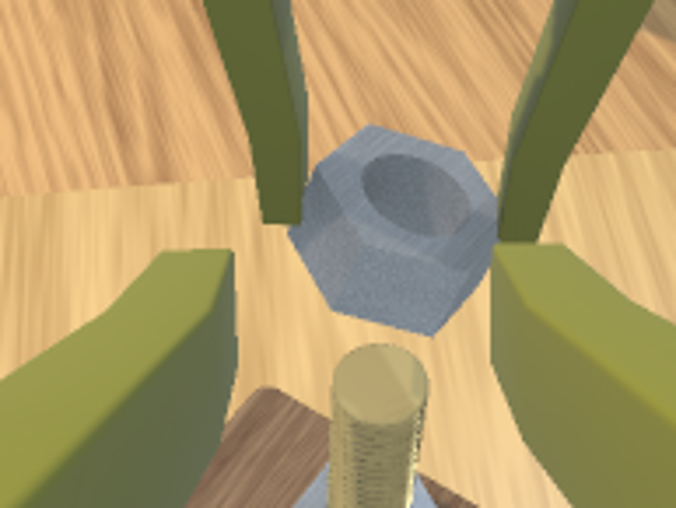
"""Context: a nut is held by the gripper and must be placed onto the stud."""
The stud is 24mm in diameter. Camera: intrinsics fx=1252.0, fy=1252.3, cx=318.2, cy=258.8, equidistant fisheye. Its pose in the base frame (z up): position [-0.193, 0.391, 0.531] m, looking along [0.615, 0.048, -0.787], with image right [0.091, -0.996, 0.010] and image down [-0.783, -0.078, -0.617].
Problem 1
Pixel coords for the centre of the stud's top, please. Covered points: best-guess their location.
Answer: [380, 381]
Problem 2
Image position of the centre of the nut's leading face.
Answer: [383, 261]
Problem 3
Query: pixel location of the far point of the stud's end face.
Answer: [384, 344]
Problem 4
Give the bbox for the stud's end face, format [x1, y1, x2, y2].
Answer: [335, 344, 426, 421]
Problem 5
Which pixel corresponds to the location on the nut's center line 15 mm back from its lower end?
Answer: [408, 212]
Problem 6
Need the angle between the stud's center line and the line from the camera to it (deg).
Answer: 33 degrees
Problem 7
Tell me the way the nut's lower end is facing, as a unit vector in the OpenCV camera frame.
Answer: [-0.31, 0.68, 0.67]
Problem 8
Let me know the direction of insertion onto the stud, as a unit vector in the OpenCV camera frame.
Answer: [-0.01, 0.62, 0.79]
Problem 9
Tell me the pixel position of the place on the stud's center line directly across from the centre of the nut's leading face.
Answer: [389, 289]
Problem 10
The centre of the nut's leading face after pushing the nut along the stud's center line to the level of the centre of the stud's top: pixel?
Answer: [375, 355]
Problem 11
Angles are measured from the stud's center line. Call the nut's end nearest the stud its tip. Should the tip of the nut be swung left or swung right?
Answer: It should be swung right.
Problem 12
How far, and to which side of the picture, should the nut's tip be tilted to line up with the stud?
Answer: 16° to the right
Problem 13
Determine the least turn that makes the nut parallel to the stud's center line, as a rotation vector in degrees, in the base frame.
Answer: [-17, -9, 0]
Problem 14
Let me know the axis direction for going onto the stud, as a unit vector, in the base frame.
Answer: [0.00, 0.00, -1.00]
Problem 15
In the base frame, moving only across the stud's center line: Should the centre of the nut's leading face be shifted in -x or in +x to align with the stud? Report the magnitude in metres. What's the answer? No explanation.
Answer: -x, 0.008 m
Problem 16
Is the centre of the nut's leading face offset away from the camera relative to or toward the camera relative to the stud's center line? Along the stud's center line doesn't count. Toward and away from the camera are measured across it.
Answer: away
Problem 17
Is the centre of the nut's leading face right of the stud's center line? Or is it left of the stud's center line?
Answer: left
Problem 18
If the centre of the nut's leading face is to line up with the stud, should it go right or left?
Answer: right
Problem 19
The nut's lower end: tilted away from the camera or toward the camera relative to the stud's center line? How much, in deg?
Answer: toward, 9 degrees
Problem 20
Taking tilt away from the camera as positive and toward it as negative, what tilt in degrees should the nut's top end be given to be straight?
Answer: -9°
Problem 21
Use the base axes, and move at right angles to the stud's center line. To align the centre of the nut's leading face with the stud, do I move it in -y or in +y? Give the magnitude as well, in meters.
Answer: -y, 0.002 m
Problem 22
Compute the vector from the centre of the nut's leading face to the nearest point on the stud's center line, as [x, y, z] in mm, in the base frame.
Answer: [-7.5, -1.7, 0.0]
